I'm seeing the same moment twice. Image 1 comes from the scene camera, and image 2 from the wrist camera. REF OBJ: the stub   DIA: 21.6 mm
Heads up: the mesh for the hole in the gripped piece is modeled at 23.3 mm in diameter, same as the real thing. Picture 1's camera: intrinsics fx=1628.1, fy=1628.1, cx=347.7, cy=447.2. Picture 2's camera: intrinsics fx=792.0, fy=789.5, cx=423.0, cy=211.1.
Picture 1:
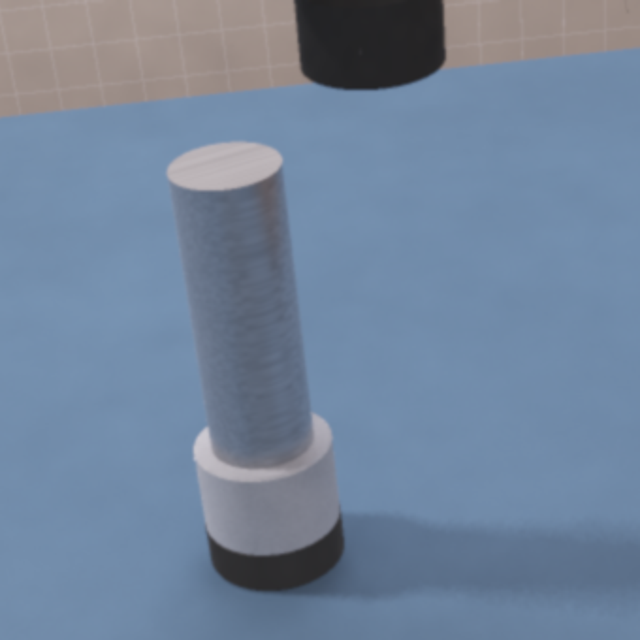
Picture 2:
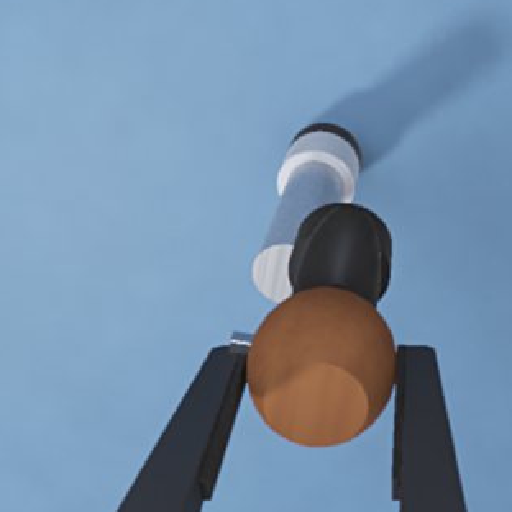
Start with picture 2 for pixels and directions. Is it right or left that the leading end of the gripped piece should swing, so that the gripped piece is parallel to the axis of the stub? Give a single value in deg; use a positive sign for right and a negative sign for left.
1
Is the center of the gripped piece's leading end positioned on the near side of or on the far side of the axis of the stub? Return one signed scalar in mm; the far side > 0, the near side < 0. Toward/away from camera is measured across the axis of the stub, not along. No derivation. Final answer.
-25.9
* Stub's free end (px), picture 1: (224,165)
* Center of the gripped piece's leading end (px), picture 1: (373,63)
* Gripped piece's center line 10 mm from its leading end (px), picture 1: (369,8)
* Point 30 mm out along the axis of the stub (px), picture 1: (202,7)
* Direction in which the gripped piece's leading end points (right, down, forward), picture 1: [0.07, 0.82, 0.56]
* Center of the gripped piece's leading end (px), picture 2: (344,244)
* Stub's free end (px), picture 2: (288,275)
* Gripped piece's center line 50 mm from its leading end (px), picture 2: (323,361)
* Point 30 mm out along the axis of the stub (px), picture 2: (269,334)
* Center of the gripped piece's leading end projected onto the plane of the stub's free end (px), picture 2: (350,214)
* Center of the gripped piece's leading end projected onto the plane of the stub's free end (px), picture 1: (380,154)
